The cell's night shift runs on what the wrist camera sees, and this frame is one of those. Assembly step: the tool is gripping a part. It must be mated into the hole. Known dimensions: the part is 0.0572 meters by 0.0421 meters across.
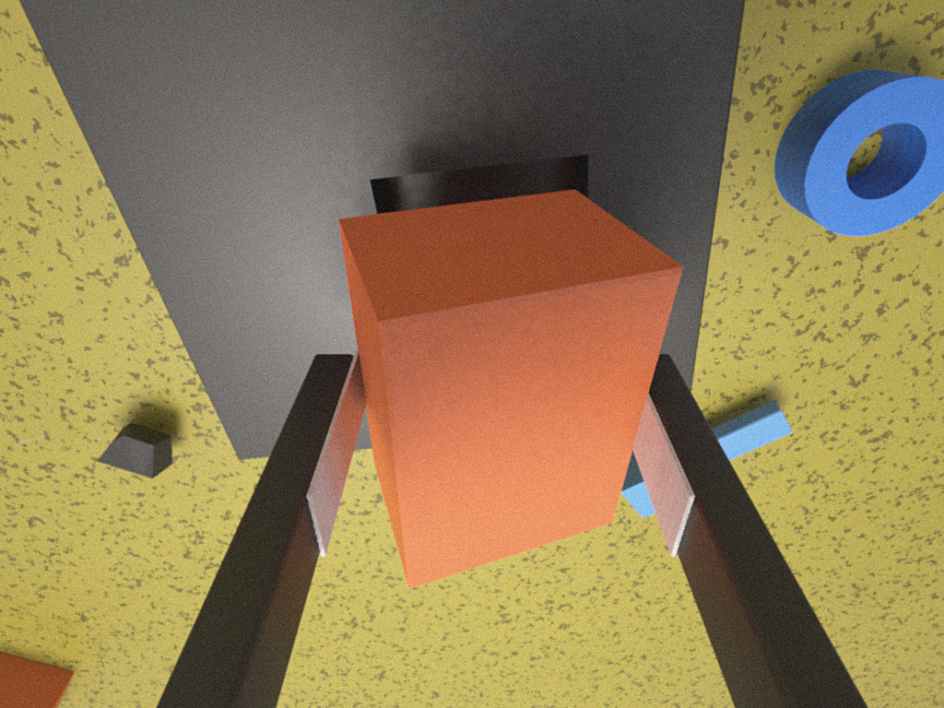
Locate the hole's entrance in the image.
x=491, y=298
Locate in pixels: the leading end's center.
x=463, y=338
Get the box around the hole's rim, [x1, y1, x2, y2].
[369, 154, 588, 407]
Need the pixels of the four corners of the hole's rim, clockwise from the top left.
x=369, y=179, x=588, y=154, x=587, y=392, x=418, y=407
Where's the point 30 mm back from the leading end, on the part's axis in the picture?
x=523, y=442
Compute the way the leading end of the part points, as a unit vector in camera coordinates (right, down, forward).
[-0.34, -0.57, 0.75]
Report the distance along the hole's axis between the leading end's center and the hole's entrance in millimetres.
16.9 mm
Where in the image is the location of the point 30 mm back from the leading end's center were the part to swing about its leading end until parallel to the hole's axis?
x=460, y=440
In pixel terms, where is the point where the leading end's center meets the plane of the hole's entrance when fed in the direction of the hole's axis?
x=464, y=300
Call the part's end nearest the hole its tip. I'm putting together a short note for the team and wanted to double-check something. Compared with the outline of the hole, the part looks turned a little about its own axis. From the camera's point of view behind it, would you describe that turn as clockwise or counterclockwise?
Clockwise
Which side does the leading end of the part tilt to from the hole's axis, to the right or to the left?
Left
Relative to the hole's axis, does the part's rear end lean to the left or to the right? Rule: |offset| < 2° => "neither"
Right
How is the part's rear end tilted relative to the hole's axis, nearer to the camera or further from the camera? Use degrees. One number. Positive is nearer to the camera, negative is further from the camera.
-5
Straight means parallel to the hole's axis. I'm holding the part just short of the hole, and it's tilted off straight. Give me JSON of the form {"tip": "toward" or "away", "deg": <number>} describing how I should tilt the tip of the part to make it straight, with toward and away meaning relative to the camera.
{"tip": "away", "deg": 5}
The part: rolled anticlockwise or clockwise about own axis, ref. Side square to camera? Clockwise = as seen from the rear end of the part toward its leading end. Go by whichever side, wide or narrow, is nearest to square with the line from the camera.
Clockwise
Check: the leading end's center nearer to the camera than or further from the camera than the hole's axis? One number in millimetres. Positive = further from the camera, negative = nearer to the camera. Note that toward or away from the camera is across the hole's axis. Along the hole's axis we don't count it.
0.3
